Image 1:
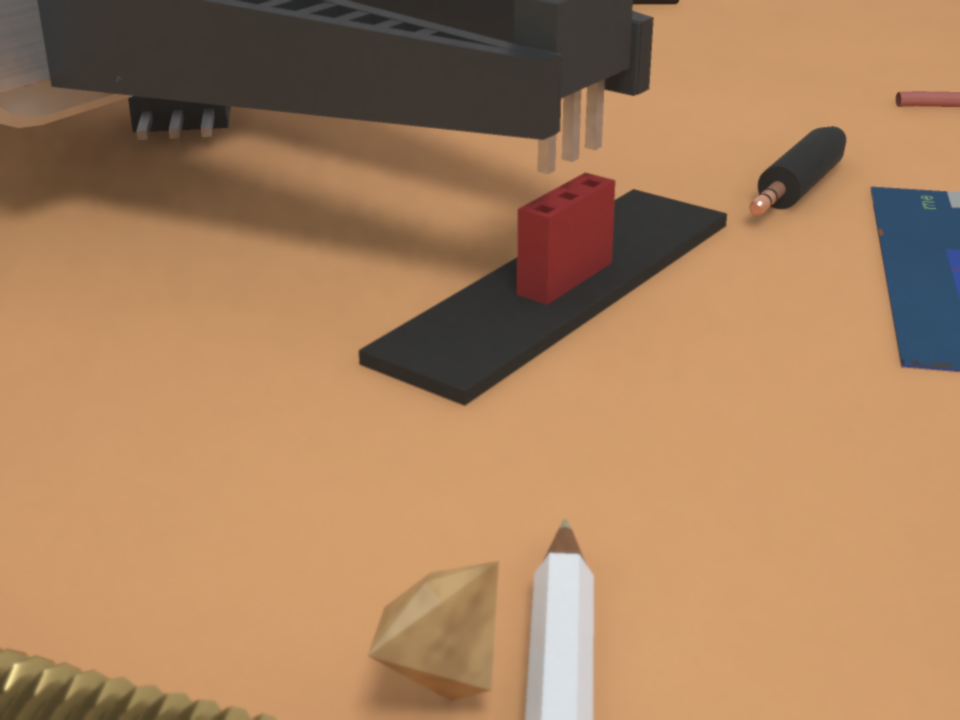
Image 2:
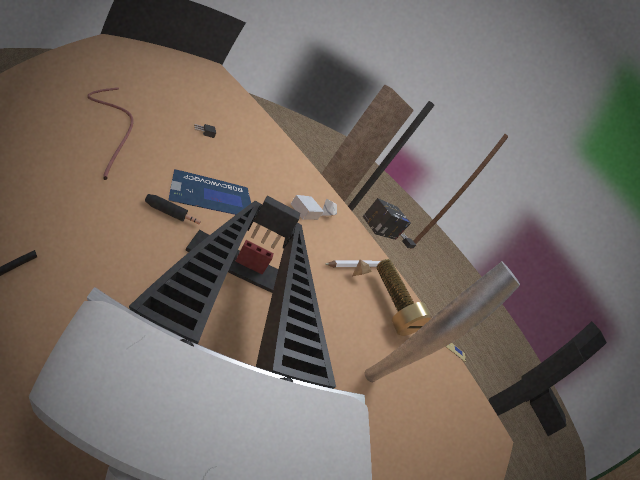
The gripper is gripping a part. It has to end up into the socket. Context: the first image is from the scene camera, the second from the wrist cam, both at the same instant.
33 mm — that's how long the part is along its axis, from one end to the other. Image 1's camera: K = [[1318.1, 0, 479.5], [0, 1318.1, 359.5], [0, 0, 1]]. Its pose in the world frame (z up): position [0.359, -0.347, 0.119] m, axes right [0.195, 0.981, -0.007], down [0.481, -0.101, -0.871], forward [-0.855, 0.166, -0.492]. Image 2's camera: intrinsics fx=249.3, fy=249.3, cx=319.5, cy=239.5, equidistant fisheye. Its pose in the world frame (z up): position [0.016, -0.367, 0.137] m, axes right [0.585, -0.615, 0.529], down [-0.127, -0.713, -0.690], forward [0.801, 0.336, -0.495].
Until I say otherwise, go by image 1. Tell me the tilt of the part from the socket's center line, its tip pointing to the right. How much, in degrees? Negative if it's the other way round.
-0.2

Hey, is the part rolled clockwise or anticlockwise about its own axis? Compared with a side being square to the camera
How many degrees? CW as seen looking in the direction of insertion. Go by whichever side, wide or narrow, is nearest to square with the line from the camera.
Clockwise, 33.0°
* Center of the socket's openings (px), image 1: (567, 194)
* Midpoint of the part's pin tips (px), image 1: (570, 159)
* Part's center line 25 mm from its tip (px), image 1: (574, 27)
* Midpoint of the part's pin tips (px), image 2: (262, 242)
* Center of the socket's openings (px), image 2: (258, 249)
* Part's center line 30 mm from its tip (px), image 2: (281, 210)
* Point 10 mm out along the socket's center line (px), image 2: (264, 239)
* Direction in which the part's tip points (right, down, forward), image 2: [-0.52, 0.69, 0.50]
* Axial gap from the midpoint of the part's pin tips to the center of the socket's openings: 7 mm
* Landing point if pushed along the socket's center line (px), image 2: (258, 249)
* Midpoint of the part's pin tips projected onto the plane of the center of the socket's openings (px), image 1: (569, 193)
